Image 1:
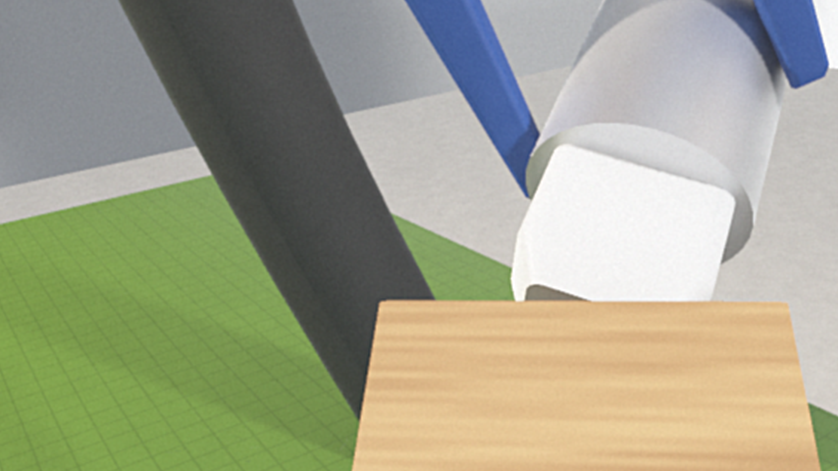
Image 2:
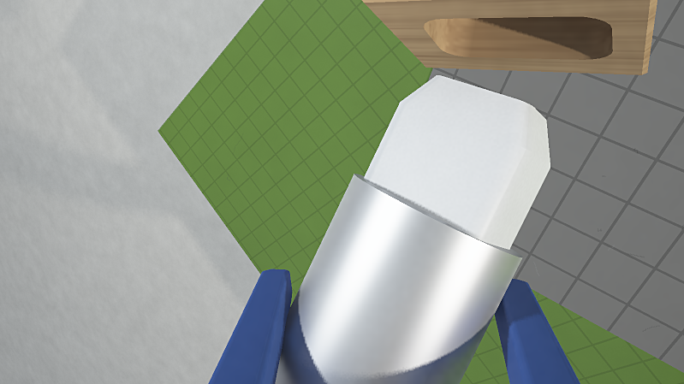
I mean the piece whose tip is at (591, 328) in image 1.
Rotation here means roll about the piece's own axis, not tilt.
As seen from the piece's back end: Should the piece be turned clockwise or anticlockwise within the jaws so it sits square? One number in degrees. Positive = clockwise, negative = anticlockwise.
32.3
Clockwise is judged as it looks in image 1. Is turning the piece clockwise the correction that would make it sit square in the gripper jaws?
no
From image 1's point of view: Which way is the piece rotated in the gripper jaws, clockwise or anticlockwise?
clockwise
